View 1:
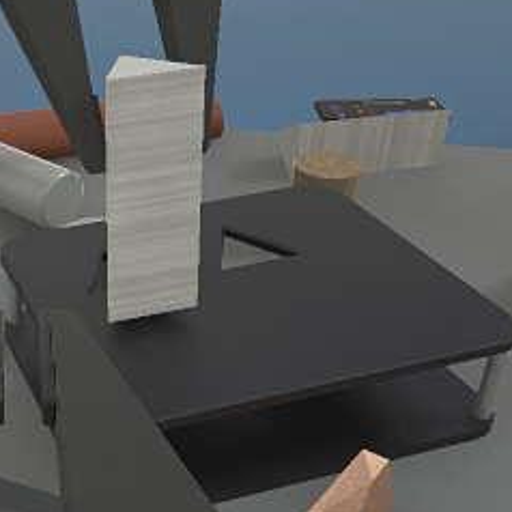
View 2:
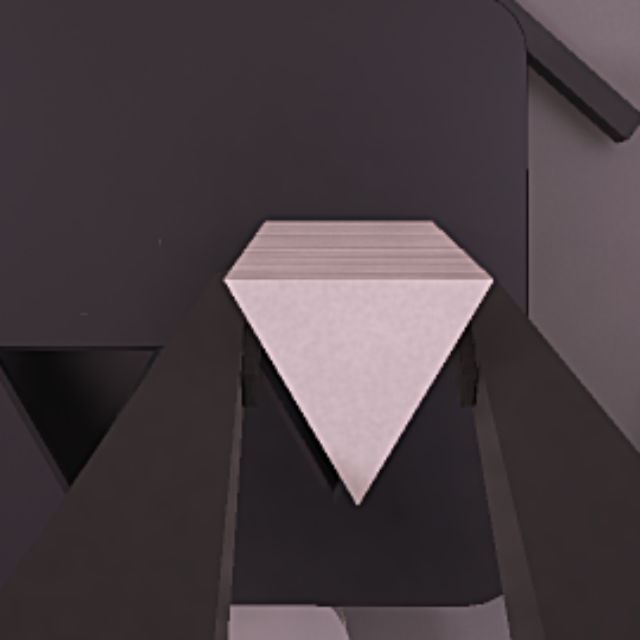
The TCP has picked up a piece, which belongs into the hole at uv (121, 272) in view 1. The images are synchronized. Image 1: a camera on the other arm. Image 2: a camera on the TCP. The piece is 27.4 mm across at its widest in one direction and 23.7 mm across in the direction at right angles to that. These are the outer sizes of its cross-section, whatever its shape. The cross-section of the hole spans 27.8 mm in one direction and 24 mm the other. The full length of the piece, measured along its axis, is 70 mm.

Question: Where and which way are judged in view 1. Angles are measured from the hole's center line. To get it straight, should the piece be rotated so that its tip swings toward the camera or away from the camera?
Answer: Away from the camera

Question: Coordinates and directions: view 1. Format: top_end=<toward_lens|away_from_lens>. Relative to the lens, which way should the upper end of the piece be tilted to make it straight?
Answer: top_end=toward_lens

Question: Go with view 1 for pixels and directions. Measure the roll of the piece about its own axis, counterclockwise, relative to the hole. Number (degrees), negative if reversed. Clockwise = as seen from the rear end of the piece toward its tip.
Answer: 0.0

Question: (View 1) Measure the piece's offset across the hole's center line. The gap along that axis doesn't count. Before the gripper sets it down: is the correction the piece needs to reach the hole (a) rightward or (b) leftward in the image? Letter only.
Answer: b

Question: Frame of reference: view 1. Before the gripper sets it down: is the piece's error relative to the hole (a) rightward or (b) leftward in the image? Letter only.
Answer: a

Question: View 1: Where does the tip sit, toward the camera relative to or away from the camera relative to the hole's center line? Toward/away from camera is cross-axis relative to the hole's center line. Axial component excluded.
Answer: toward

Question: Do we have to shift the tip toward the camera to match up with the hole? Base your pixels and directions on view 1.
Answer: no
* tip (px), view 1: (142, 302)
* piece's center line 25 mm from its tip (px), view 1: (142, 224)
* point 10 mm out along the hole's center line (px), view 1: (122, 245)
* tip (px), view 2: (348, 268)
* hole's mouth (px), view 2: (333, 399)
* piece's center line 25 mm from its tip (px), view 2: (350, 290)
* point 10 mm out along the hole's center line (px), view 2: (334, 408)
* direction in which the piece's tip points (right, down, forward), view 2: [0.02, -0.10, 0.99]
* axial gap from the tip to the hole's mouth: 3.1 mm
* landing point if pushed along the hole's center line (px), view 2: (347, 268)
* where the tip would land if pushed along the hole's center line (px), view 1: (141, 310)

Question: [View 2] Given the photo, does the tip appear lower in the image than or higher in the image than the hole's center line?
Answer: higher
